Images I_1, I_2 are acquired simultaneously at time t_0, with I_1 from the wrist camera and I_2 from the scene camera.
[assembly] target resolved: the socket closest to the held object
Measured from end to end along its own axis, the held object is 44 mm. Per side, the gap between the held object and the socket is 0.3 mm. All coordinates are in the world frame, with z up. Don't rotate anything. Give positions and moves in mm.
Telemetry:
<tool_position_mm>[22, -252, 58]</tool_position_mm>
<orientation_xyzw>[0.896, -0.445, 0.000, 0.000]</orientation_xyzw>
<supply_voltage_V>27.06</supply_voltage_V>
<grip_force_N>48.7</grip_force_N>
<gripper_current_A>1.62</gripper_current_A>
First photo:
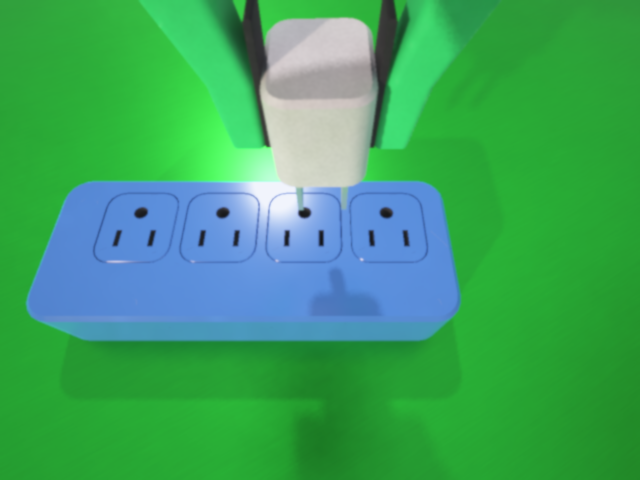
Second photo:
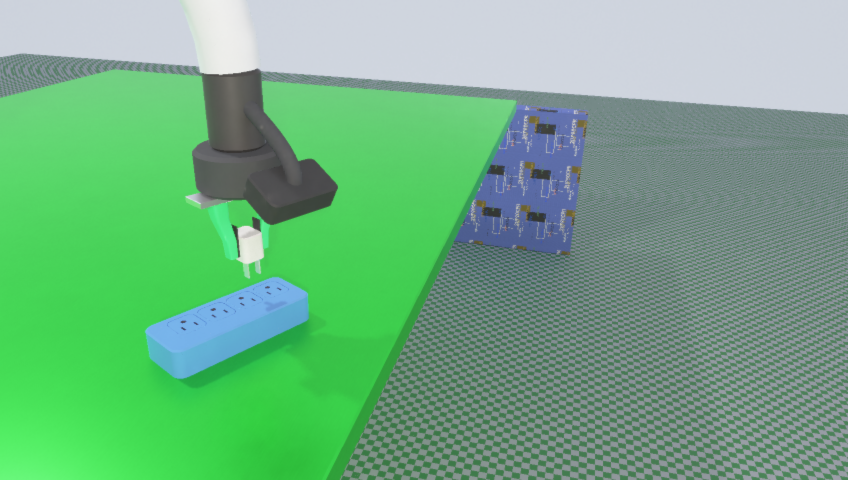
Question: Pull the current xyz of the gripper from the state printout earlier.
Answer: [22, -252, 58]
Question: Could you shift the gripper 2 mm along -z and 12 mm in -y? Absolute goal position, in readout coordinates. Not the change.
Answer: [22, -264, 56]
